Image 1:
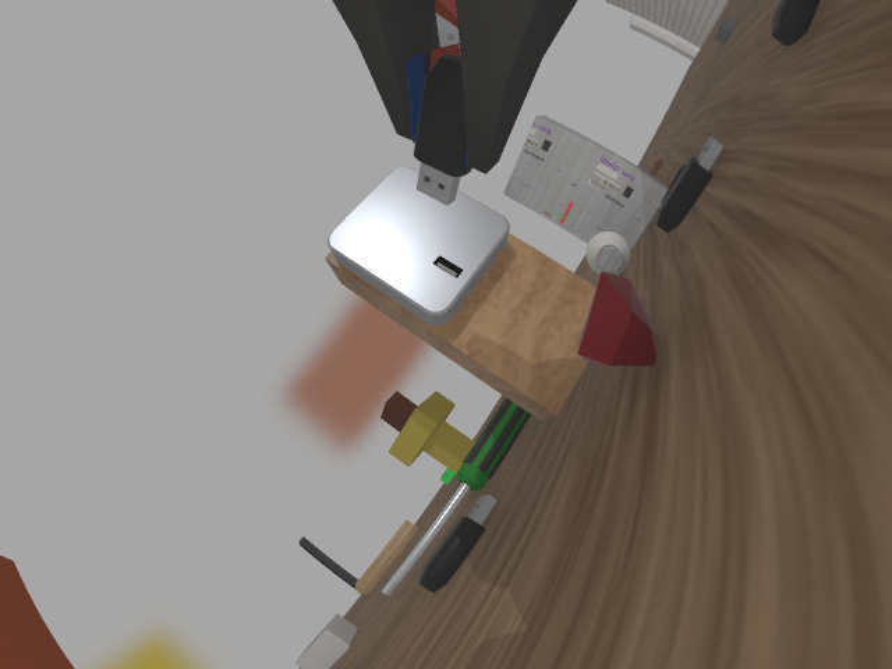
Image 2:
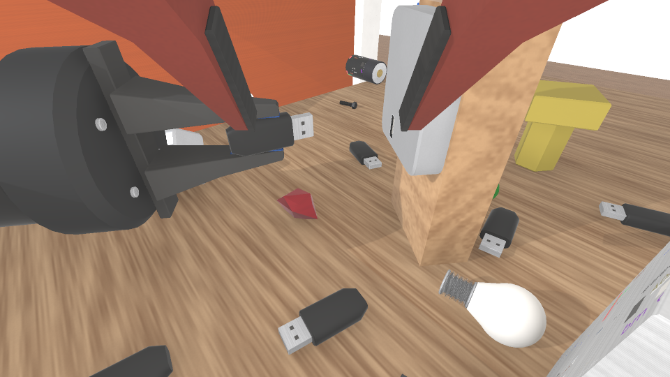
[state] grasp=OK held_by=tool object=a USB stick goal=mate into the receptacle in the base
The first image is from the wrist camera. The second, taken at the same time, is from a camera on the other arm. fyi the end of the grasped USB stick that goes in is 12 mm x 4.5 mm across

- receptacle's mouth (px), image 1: (448, 266)
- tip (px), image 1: (435, 195)
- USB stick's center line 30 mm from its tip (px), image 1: (453, 107)
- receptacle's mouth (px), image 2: (392, 126)
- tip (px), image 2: (311, 124)
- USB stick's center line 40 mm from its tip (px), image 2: (235, 140)
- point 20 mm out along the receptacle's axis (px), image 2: (356, 128)
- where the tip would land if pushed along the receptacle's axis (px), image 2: (392, 119)
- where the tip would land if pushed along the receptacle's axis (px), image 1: (440, 262)

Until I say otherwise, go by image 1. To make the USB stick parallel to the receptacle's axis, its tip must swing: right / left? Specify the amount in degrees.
right, 12°

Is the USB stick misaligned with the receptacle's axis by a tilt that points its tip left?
yes

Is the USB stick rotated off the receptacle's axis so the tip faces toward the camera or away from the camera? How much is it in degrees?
toward, 15°

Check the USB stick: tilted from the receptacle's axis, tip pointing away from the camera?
no

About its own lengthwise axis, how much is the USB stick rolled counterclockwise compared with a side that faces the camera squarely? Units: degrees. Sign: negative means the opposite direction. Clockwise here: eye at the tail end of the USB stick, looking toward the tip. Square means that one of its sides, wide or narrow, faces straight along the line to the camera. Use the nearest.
-29

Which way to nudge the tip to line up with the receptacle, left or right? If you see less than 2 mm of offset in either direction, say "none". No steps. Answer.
right

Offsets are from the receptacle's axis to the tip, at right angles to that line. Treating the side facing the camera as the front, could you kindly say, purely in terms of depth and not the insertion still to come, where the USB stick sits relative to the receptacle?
Behind it

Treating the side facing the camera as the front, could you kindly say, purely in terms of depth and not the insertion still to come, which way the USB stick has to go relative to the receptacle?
Toward the front
